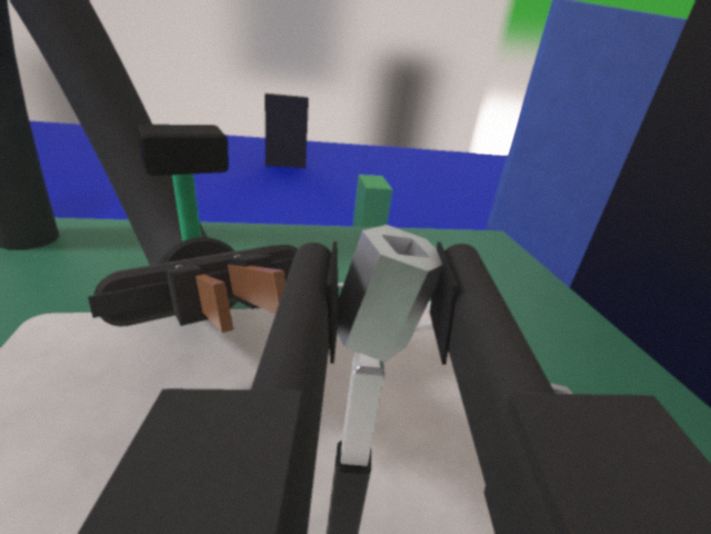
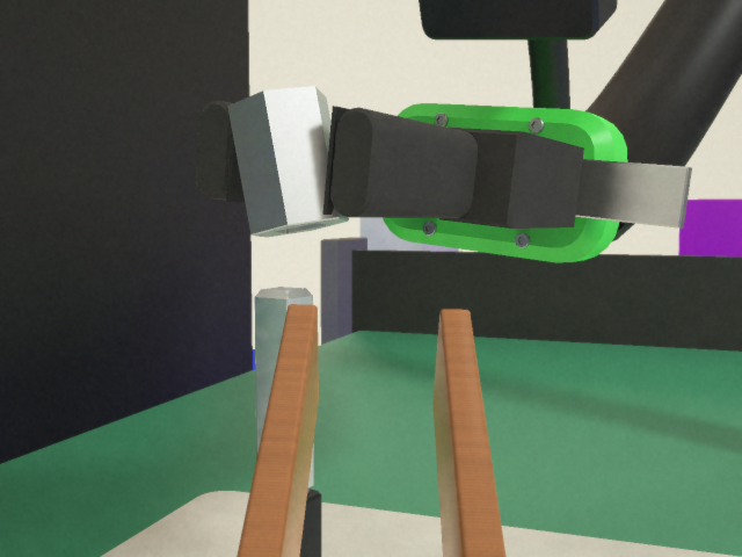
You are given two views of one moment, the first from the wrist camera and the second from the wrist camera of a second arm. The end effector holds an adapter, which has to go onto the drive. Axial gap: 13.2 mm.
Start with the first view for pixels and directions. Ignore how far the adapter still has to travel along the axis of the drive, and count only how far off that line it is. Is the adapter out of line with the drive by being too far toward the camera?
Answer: Yes

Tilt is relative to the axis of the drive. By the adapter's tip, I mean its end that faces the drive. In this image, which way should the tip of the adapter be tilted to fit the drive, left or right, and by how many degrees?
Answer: Right, 11.5 degrees

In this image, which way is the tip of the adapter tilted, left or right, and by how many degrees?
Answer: Left, 11.5 degrees

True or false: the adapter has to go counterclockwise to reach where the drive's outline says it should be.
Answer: False.

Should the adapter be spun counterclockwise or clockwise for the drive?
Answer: Clockwise

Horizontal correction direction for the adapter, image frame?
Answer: right

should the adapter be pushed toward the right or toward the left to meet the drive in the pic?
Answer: toward the right

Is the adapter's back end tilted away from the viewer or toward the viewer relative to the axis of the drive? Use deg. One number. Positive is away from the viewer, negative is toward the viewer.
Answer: 2.3
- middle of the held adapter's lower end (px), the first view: (368, 333)
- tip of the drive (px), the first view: (369, 359)
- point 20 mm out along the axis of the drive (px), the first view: (378, 306)
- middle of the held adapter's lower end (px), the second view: (301, 228)
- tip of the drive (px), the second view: (283, 288)
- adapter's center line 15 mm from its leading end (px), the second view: (289, 161)
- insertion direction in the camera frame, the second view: [0.00, 1.00, 0.08]
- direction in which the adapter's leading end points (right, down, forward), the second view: [0.18, 0.98, -0.01]
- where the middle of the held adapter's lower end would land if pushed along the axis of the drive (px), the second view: (301, 287)
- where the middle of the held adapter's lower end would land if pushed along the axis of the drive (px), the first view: (363, 368)

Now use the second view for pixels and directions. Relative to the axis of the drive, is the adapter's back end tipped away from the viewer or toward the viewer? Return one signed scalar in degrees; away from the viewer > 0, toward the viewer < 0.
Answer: 6.3

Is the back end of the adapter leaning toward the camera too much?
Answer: No
